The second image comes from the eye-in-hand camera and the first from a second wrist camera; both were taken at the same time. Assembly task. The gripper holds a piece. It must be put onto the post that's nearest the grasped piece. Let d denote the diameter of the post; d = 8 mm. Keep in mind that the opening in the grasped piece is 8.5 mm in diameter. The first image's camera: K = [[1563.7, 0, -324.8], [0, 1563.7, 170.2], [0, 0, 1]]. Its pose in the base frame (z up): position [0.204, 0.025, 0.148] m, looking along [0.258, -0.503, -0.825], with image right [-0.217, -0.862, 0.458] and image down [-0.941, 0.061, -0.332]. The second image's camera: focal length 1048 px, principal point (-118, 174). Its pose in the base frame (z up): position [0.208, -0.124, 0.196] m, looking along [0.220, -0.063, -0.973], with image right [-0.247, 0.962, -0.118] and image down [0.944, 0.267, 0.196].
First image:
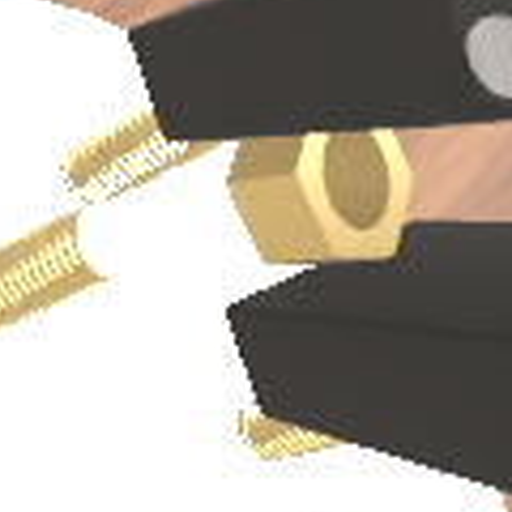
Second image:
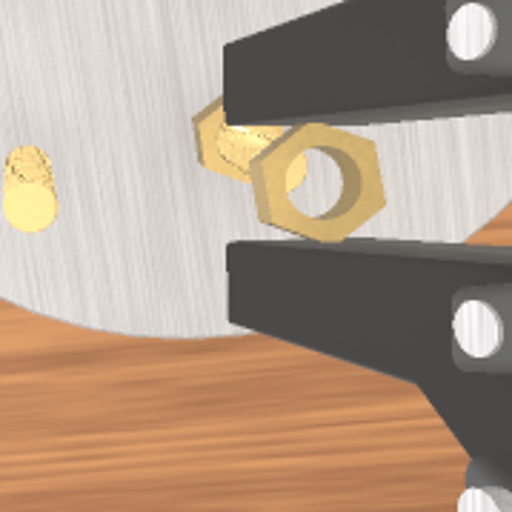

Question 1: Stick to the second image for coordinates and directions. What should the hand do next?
Swing the piece's rear end 12° down in the image, pivoting on its leading end. Move the piece 1.4 mm right and 1.6 mm down in the image. Then guide it straight on.
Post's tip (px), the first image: (107, 240)
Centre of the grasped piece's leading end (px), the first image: (281, 186)
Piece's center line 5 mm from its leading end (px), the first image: (336, 178)
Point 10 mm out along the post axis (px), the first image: (188, 206)
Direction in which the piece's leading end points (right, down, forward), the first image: [-0.53, 0.14, 0.84]
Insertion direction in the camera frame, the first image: [-0.46, 0.33, 0.82]
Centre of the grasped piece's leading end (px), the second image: (306, 183)
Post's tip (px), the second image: (279, 167)
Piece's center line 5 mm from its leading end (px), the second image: (318, 182)
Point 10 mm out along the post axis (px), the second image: (298, 182)
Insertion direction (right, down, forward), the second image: [0.12, -0.20, 0.97]
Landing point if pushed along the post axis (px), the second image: (269, 156)
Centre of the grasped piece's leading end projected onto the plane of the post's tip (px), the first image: (125, 251)
